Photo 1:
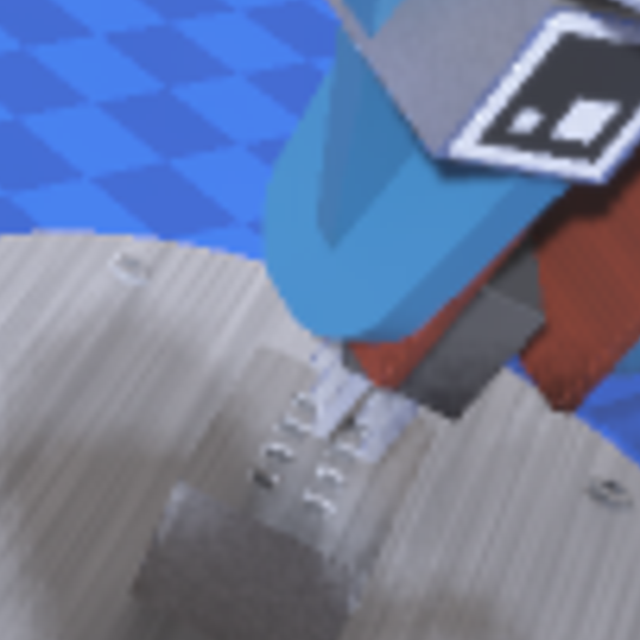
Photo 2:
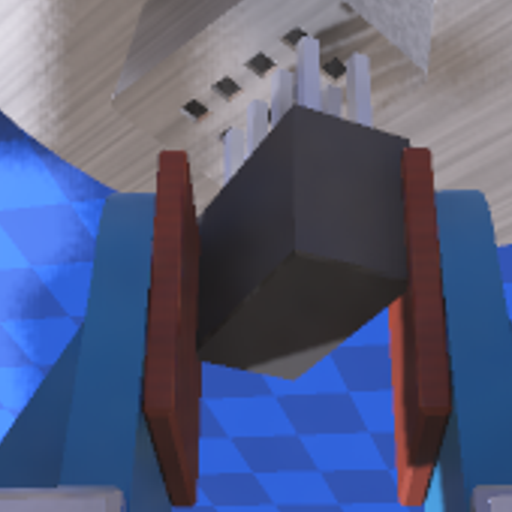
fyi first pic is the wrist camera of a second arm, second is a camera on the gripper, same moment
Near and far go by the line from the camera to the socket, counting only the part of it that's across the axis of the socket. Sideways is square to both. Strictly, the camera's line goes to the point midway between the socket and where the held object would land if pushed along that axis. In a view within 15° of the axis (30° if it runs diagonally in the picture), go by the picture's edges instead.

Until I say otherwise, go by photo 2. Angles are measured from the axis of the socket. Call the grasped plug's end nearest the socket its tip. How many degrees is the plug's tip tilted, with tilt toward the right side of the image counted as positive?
-9.2°
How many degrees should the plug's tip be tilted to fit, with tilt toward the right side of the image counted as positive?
9.2°
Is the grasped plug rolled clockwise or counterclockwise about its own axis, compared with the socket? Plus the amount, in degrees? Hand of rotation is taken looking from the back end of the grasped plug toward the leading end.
Counterclockwise, 16.2 degrees
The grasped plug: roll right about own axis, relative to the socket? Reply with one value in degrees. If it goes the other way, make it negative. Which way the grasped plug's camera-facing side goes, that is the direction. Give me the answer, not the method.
-16.2
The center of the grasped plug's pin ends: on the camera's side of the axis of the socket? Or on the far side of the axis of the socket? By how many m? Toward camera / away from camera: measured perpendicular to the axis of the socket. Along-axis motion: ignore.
Camera's side, 0.004 m
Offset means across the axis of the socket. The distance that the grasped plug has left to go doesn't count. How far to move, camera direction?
4 mm away from the camera.
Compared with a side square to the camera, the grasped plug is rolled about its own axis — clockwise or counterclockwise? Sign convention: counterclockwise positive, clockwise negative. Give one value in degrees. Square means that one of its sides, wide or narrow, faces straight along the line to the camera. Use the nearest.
-27.6
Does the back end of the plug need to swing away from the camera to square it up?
No
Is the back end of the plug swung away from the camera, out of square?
Yes
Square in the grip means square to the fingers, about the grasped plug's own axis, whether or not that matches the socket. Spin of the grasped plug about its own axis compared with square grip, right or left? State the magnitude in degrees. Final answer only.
Right, 27.6 degrees
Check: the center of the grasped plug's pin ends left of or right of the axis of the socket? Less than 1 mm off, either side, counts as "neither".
Right
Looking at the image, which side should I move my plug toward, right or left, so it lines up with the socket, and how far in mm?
Left, 3 mm
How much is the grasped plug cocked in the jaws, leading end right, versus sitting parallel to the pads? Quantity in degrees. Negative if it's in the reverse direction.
0.0
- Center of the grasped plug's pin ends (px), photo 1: (340, 393)
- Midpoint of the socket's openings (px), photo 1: (311, 452)
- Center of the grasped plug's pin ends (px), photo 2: (293, 97)
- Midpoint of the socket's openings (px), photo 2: (263, 91)
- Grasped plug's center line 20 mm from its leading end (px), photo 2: (295, 283)
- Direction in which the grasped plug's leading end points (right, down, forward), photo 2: [0.00, -0.85, 0.52]
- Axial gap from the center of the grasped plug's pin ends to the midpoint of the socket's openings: 0.004 m
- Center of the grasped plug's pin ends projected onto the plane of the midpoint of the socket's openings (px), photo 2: (299, 67)
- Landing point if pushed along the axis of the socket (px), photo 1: (325, 426)
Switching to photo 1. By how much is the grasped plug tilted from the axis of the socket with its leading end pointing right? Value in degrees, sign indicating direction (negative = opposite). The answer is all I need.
-11.2
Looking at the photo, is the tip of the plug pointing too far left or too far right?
It's pointing too far left.
